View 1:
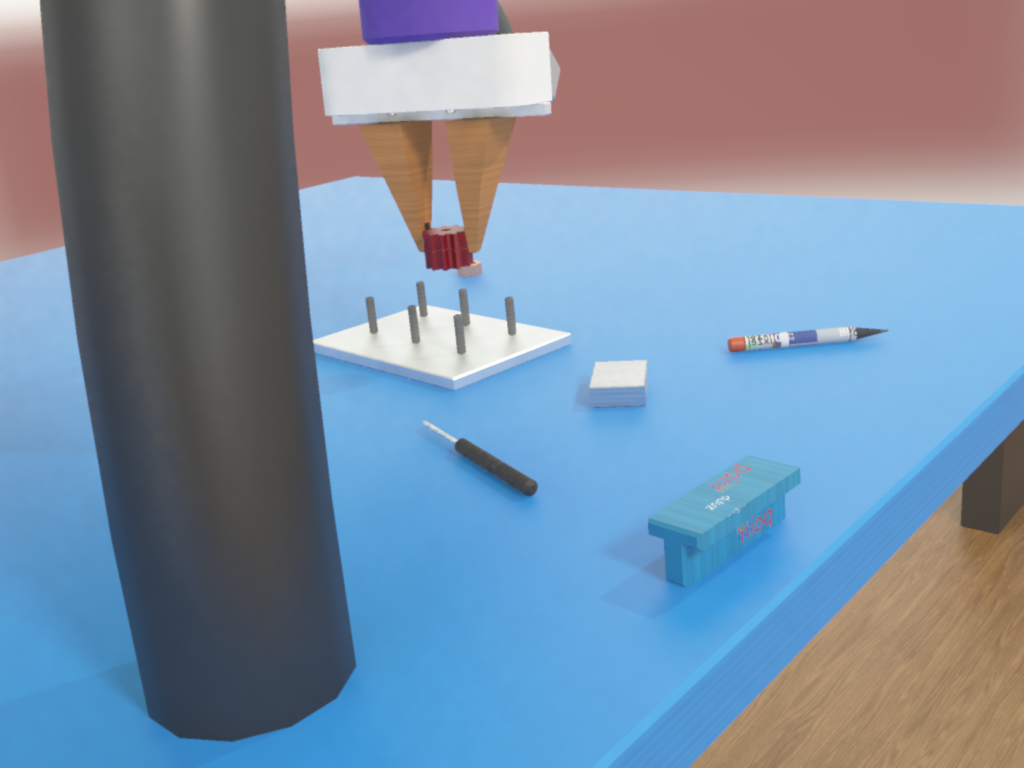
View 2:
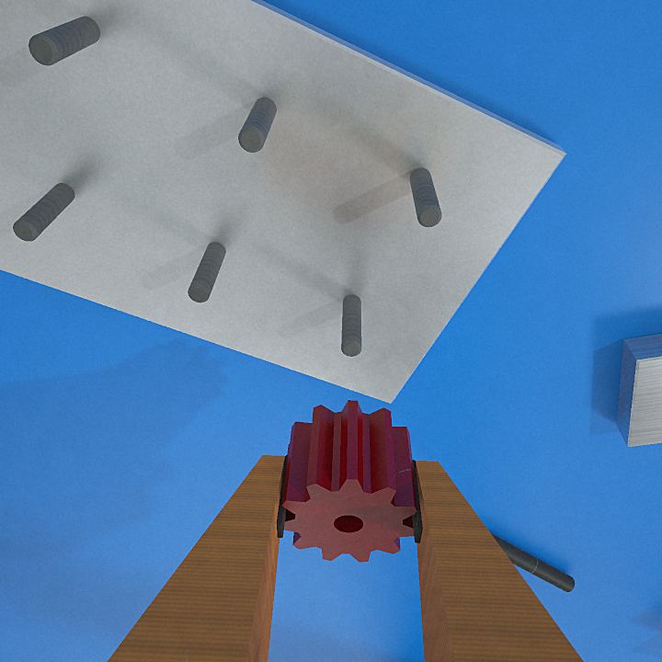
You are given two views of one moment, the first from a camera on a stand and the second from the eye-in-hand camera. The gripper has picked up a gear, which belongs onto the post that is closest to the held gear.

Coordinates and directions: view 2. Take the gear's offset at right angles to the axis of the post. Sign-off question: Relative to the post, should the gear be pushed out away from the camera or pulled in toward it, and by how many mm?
In toward the camera, 2.4 mm
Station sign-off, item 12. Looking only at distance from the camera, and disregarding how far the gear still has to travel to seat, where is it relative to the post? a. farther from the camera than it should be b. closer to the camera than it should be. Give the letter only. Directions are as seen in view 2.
a
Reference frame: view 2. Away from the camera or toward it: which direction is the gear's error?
Away from the camera.
